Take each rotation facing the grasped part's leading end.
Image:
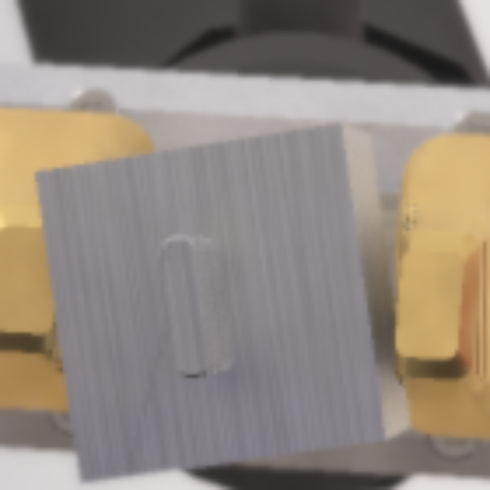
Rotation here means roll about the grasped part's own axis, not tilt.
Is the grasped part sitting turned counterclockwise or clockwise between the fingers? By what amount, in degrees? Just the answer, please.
Counterclockwise, 12°
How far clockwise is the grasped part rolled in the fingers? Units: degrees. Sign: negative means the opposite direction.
-12
